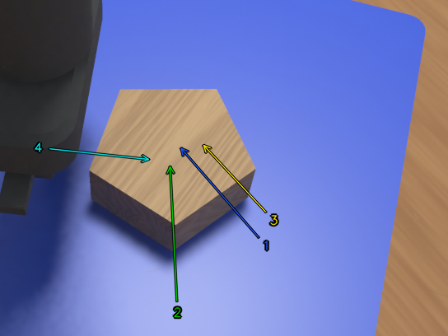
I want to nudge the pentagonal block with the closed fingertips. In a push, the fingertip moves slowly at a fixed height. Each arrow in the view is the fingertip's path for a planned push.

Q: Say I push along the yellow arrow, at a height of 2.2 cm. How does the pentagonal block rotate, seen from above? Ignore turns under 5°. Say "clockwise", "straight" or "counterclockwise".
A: counterclockwise
